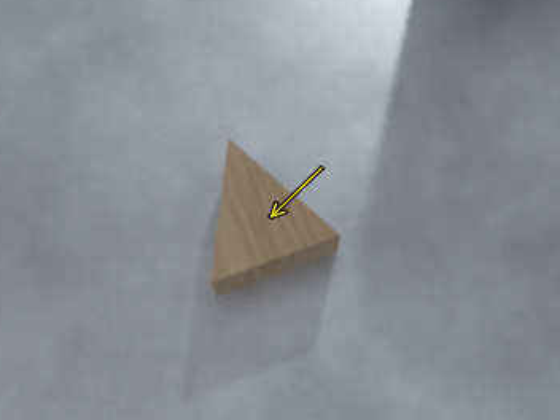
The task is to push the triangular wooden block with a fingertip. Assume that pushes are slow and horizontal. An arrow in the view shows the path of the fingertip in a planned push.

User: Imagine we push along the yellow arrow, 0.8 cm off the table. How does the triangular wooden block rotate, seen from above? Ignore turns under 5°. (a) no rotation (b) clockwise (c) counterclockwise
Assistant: a
